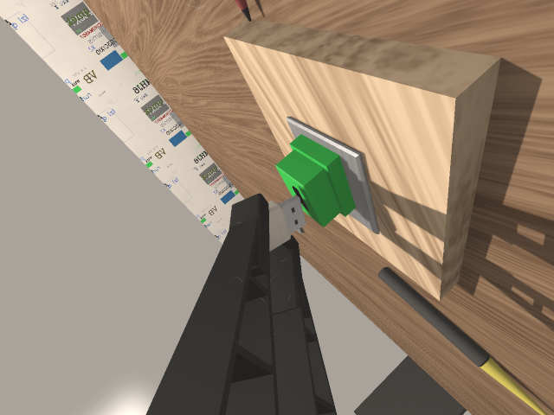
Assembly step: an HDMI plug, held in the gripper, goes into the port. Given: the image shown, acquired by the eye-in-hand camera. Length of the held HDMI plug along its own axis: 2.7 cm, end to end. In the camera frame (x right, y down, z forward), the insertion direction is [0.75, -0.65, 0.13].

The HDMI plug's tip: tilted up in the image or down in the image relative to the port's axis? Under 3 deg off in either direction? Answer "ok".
down
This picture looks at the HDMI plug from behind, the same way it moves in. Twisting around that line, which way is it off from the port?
Counterclockwise.
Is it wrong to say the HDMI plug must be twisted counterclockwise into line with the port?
Yes
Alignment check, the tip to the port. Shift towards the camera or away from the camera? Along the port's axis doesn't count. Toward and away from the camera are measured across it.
towards
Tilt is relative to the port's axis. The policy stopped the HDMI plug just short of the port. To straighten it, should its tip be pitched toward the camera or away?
Its tip should be pitched toward the camera.
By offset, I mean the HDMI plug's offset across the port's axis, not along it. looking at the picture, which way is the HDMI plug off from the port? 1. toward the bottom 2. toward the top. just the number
1
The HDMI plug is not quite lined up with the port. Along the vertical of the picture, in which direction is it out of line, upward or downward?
Downward
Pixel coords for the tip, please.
(300, 209)
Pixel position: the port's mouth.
(300, 197)
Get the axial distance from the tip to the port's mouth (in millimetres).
2
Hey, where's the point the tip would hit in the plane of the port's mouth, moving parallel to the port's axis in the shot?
(303, 205)
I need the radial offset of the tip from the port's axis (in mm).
6
